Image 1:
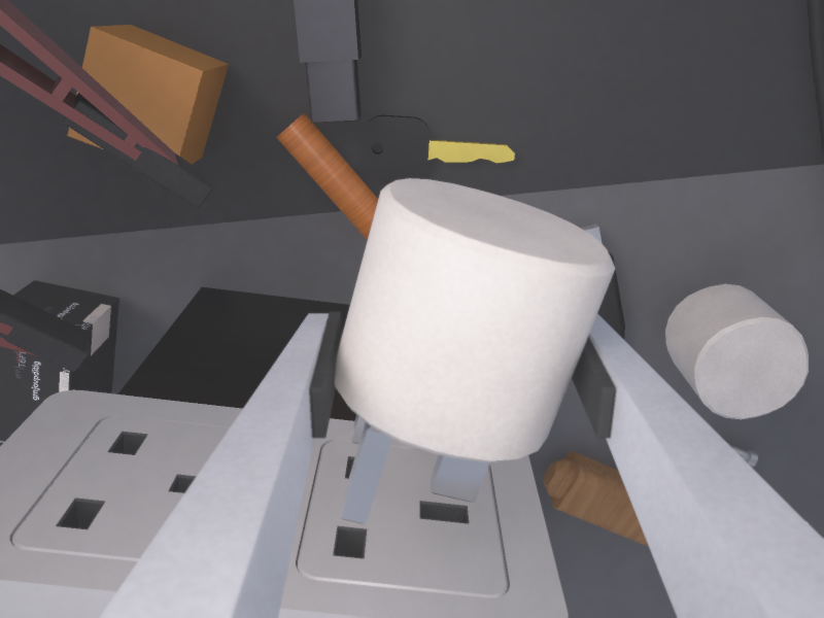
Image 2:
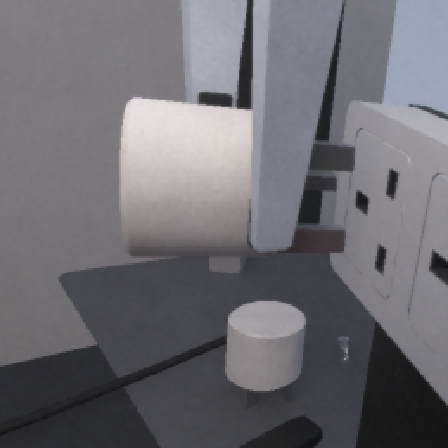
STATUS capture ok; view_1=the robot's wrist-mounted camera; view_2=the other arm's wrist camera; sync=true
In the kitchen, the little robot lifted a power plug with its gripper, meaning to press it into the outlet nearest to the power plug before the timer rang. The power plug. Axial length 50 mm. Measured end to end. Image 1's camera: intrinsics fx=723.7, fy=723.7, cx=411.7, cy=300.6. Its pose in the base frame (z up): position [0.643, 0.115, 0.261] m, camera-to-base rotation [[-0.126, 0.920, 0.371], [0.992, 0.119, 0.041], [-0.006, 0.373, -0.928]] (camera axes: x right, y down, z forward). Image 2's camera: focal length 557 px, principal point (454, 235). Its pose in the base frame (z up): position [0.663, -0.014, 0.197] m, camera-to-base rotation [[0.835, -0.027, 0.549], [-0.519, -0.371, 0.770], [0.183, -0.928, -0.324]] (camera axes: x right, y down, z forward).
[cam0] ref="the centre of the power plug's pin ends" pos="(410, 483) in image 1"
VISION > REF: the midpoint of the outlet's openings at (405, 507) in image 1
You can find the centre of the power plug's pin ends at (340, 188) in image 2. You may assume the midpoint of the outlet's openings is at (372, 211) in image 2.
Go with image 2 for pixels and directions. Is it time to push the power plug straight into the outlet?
Not yet. Swing the power plug's back end 2 degrees down in the image and 8 degrees towards the camera, pivoting on its tip. Move the power plug 6.2 mm down in the image and 2.2 mm away from the camera. Then slide it straight in.
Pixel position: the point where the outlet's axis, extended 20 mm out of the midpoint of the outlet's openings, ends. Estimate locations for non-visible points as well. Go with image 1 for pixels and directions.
(418, 417)
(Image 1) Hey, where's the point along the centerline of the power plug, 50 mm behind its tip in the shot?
(498, 218)
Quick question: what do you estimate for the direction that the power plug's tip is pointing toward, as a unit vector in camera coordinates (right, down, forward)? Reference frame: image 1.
[-0.27, 0.90, 0.35]
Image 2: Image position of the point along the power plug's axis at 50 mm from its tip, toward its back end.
(128, 176)
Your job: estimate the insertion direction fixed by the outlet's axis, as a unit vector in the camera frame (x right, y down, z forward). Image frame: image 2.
[0.84, -0.03, 0.55]
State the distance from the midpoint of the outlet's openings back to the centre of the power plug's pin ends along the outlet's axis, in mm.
10.5 mm
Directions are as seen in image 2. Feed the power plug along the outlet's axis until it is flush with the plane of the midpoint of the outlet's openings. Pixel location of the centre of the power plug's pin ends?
(375, 189)
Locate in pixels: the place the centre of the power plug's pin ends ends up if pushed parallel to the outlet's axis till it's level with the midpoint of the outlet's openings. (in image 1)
(403, 530)
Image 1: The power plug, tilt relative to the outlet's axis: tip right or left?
left
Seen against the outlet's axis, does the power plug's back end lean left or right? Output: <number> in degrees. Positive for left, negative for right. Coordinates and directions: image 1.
-8
